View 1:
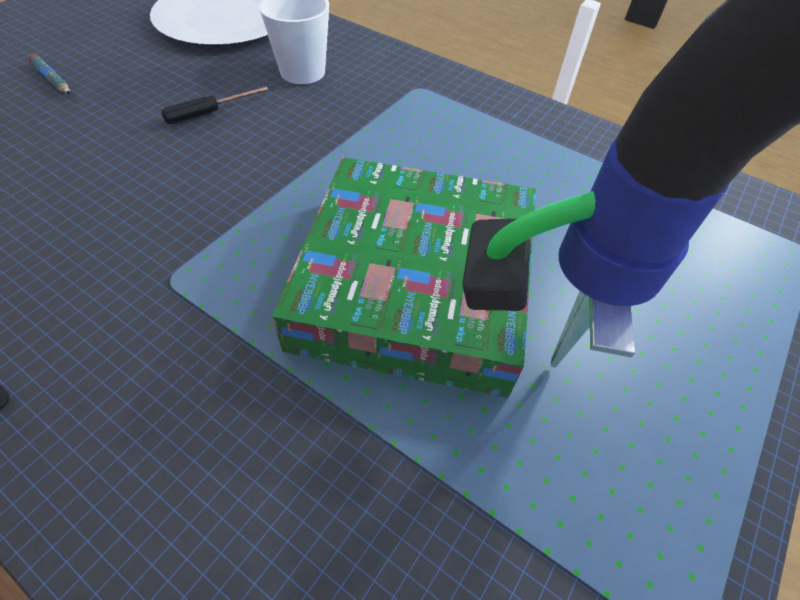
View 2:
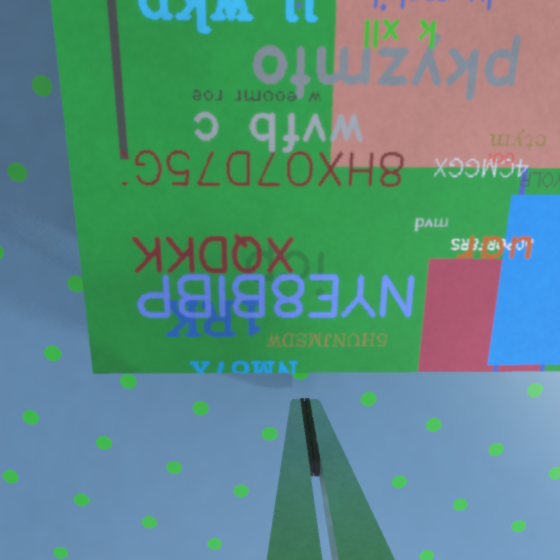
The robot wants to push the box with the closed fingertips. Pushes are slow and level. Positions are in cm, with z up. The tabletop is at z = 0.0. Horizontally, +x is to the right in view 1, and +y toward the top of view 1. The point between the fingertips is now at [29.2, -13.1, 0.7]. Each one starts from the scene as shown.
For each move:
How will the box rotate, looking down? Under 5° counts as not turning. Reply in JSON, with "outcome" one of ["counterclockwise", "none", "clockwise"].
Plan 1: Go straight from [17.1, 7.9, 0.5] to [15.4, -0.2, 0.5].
{"outcome": "counterclockwise"}
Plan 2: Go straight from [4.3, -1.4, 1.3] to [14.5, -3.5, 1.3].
{"outcome": "none"}
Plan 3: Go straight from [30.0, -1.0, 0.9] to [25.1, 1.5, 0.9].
{"outcome": "counterclockwise"}
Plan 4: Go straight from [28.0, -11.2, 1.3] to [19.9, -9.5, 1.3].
{"outcome": "clockwise"}
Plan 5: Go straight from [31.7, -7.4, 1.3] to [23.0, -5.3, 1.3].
{"outcome": "none"}
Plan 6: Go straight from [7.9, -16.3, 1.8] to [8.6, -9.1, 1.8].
{"outcome": "clockwise"}
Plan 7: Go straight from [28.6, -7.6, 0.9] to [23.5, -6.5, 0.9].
{"outcome": "none"}
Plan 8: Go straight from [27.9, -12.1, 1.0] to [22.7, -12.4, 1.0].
{"outcome": "clockwise"}
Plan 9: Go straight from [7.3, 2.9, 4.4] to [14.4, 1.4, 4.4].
{"outcome": "clockwise"}
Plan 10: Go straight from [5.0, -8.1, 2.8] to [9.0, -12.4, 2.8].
{"outcome": "counterclockwise"}
